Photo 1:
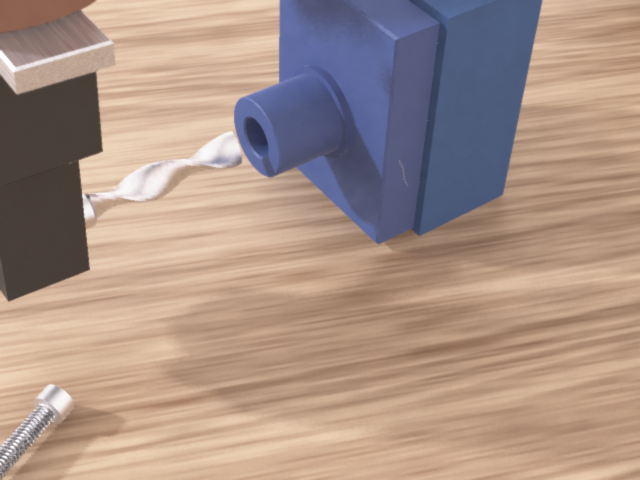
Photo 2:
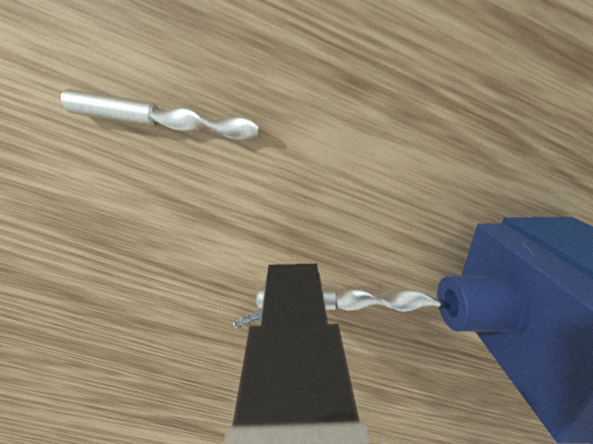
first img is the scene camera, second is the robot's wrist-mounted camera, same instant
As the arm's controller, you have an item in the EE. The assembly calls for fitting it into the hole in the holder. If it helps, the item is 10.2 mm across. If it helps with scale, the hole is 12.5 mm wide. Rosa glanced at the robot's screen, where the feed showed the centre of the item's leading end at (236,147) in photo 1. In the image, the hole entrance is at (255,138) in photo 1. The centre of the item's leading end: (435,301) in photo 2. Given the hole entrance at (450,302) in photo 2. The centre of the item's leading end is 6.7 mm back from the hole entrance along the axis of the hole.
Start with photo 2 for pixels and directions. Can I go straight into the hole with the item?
No. Shift the item 0.08 cm toward the bottom of the picture. Then slide it straight in.
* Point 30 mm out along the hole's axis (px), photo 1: (166,174)
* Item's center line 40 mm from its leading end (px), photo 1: (112,198)
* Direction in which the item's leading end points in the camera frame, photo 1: [0.82, -0.39, 0.42]
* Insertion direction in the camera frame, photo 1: [0.81, -0.38, 0.44]
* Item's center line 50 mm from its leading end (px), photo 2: (329,298)
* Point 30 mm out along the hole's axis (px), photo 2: (386,302)
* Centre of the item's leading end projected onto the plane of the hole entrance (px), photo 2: (449,301)
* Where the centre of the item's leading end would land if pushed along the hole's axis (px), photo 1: (255,139)
